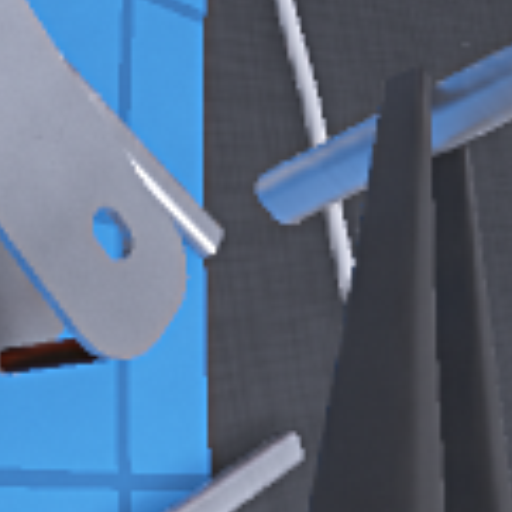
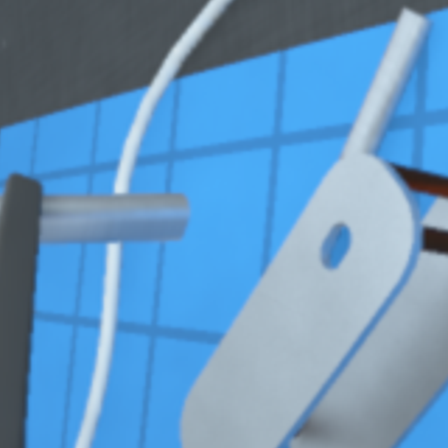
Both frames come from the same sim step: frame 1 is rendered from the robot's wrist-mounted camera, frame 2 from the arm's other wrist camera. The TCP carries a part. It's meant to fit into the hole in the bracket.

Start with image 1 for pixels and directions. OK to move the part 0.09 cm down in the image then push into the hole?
Not yet. That move goes the wrong way. Swing the part's tail end 9° down in the image and 6° farther from the camera, pivoting on its tip. Shift the part 0.09 cm up in the image. Then slide it straight in.
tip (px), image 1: (277, 198)
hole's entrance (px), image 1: (113, 233)
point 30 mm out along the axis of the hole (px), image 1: (238, 202)
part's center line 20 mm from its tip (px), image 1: (367, 154)
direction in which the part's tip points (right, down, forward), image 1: [-0.73, 0.36, 0.58]
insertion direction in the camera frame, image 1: [-0.83, 0.22, 0.51]
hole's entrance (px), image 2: (335, 246)
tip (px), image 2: (180, 217)
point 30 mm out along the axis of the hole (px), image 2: (212, 226)
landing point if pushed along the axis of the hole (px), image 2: (338, 242)
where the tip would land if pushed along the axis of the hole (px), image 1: (116, 238)

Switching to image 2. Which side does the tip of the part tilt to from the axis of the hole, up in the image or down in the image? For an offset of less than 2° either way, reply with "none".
up

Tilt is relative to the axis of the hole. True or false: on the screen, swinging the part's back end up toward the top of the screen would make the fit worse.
False

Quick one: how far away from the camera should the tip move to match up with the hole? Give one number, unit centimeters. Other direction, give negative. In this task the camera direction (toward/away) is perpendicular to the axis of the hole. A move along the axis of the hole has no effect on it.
0.06
